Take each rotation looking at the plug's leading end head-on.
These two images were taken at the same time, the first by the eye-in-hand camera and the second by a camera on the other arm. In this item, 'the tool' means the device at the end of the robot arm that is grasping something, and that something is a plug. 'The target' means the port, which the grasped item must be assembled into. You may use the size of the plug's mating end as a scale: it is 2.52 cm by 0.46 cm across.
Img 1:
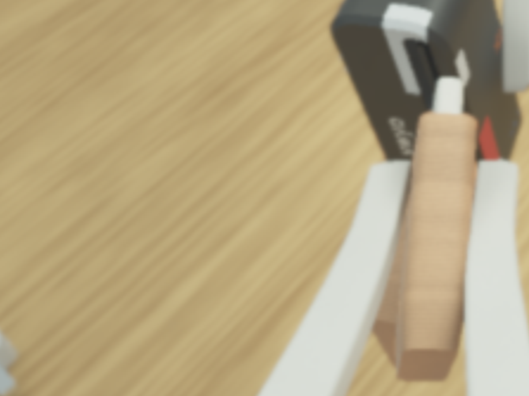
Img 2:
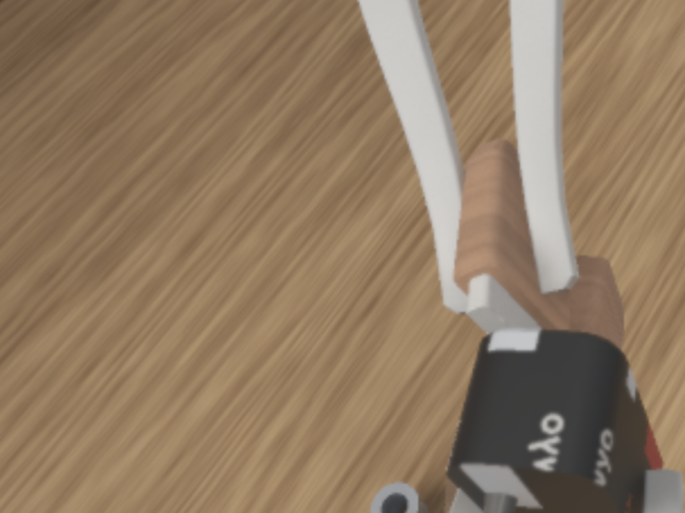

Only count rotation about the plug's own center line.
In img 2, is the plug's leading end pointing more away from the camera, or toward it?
toward

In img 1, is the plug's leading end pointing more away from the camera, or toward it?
away

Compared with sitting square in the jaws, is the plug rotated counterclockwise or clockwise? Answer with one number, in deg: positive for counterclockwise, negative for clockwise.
11

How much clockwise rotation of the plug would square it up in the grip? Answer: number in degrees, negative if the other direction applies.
11
